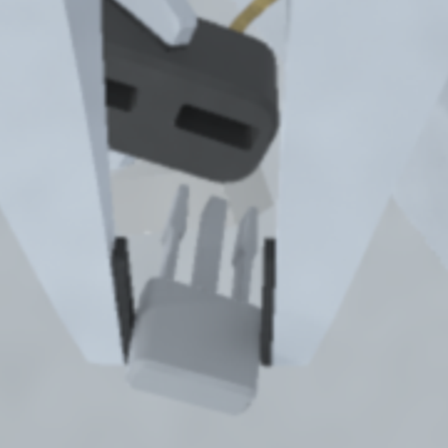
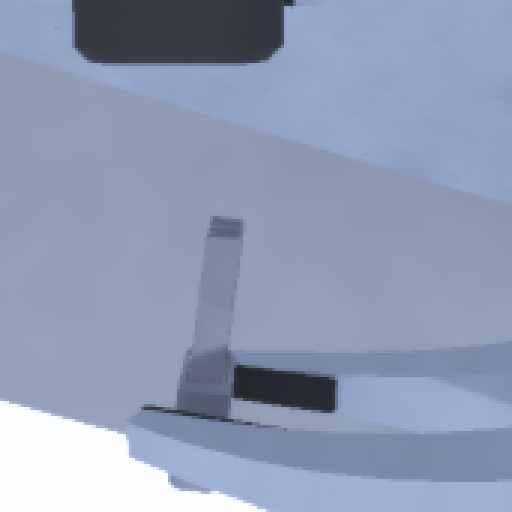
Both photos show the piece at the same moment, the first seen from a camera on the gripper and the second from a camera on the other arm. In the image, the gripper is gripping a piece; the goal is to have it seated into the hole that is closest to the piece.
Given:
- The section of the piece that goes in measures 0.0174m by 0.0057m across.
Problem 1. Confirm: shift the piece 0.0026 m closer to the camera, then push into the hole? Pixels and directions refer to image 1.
No. That move goes the wrong way. Swing the piece's back end 4° right and 7° closer to the camera, pivoting on its tip. Shift the piece 0.0026 m farther from the camera. Then slide it straight in.

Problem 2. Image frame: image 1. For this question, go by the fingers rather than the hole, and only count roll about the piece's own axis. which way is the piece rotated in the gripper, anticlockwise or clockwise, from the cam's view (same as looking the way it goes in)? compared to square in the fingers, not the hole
clockwise

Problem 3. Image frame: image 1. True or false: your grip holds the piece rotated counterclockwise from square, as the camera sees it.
False
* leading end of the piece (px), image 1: (214, 205)
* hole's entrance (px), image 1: (216, 127)
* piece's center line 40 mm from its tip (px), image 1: (192, 375)
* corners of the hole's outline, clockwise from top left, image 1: (182, 102), (262, 129), (249, 152), (171, 126)
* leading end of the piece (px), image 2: (226, 227)
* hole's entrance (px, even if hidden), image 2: (209, 35)
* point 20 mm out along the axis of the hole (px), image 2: (210, 159)
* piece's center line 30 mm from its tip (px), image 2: (204, 398)
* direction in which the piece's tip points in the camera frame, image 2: [0.14, -0.99, -0.09]
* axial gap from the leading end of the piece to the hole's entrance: 0.0310 m
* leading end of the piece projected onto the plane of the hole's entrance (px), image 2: (224, 36)
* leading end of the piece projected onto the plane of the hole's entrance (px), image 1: (217, 117)

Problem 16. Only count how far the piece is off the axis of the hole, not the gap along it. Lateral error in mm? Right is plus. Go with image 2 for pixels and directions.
2.4 mm

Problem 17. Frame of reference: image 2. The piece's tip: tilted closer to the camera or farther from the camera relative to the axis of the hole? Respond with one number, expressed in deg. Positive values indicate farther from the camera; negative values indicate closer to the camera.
1
